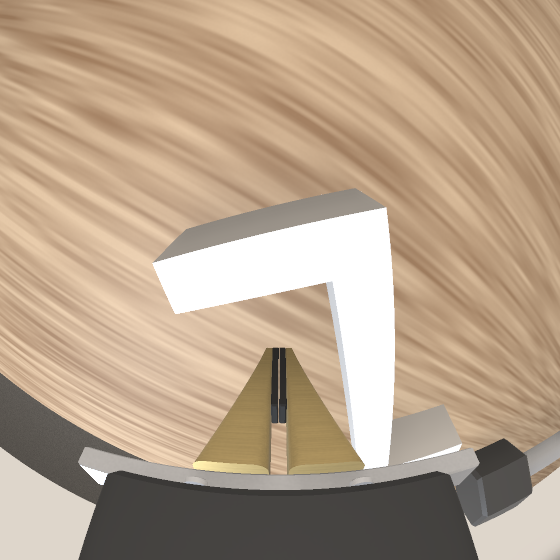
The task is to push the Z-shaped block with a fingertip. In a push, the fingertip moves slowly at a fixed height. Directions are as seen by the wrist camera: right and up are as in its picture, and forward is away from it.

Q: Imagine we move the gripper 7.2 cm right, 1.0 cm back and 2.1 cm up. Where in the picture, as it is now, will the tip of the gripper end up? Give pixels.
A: [475, 297]

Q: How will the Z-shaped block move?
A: It slides, and turns clockwise by about 40° (seen from above).
